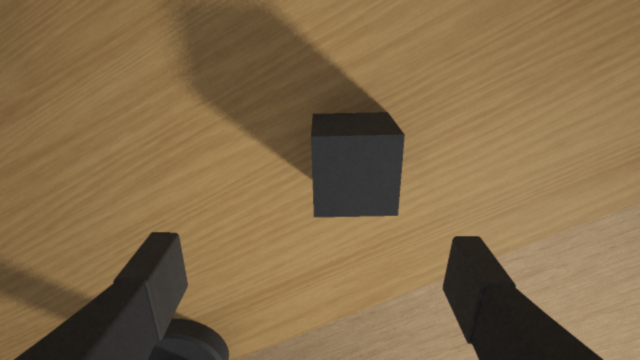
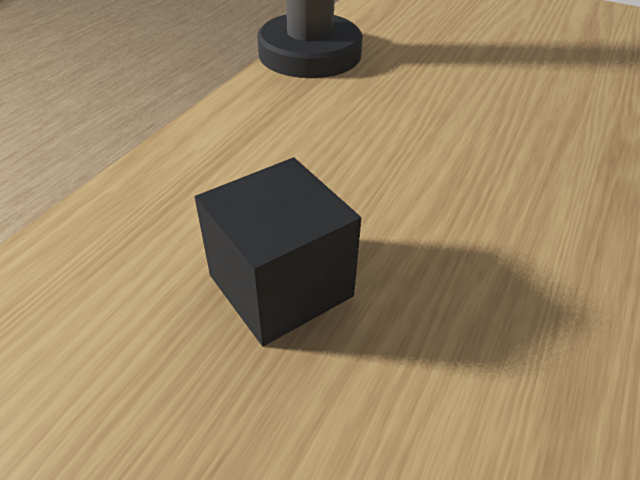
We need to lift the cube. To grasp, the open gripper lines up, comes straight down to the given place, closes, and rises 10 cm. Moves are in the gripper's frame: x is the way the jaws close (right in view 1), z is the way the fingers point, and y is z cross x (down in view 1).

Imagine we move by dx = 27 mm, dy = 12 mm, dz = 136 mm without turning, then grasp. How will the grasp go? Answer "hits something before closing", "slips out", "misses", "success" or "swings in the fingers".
success

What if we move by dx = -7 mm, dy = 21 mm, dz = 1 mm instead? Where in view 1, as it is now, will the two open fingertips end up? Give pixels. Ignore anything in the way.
(172, 311) and (411, 314)

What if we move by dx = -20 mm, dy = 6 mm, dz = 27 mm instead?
(157, 226) and (365, 229)

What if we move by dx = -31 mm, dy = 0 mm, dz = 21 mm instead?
(113, 221) and (335, 224)

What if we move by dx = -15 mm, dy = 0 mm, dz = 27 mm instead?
(170, 212) and (381, 215)

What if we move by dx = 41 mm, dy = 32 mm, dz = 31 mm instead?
(323, 277) and (508, 279)

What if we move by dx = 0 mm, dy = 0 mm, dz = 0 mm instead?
(184, 260) and (446, 264)

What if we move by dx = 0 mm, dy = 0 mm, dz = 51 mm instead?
(227, 184) and (406, 186)
